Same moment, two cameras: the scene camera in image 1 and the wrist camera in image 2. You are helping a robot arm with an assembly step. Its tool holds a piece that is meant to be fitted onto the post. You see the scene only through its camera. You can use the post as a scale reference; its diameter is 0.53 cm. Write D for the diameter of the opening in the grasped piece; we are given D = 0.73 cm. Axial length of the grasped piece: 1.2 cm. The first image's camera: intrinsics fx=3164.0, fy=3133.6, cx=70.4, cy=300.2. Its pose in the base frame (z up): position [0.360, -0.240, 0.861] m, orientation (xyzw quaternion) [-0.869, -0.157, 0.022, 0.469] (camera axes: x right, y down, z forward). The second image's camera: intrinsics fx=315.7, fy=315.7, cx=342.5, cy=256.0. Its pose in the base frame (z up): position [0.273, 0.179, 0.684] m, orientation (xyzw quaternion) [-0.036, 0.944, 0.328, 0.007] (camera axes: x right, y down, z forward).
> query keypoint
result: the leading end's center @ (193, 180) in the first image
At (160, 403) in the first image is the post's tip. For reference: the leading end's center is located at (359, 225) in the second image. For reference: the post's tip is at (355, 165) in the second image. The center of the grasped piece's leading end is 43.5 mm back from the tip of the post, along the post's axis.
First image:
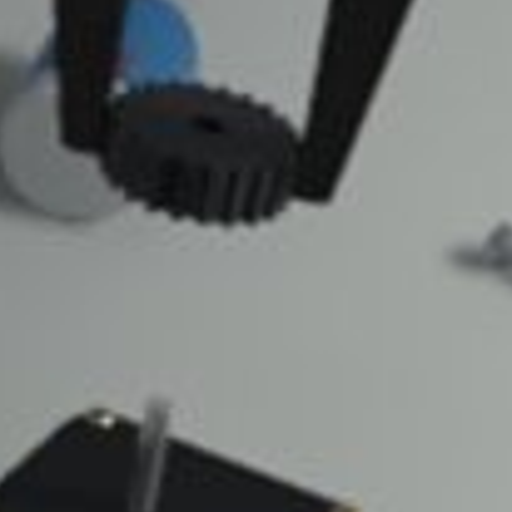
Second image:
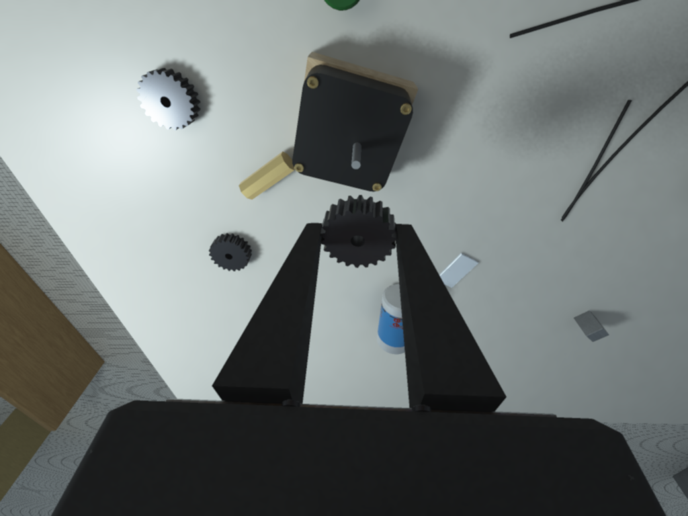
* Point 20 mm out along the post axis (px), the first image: (178, 315)
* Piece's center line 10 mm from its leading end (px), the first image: (204, 134)
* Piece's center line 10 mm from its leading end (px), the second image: (358, 238)
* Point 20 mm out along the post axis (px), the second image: (354, 182)
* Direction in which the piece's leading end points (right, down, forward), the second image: [0.09, -0.69, 0.72]
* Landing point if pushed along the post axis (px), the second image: (360, 182)
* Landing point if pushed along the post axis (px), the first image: (155, 372)
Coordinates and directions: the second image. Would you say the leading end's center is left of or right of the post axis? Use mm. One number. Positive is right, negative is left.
3.5
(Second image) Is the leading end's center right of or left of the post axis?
Right
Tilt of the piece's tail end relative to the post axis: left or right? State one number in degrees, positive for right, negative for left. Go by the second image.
-1.9
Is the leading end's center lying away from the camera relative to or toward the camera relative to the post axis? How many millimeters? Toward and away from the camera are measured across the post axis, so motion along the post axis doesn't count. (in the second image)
11.3 mm away
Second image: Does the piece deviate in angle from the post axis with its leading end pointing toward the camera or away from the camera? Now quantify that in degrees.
0.1° toward
